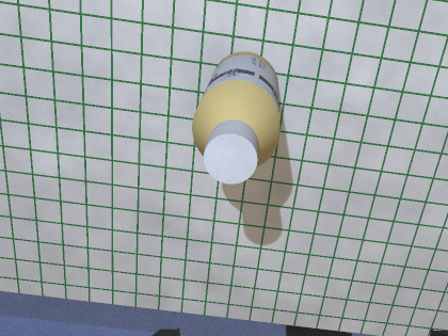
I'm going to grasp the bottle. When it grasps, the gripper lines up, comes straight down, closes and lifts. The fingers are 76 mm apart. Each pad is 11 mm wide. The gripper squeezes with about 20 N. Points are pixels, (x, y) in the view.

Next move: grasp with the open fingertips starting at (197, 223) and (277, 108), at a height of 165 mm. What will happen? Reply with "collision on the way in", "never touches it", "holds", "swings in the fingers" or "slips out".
never touches it
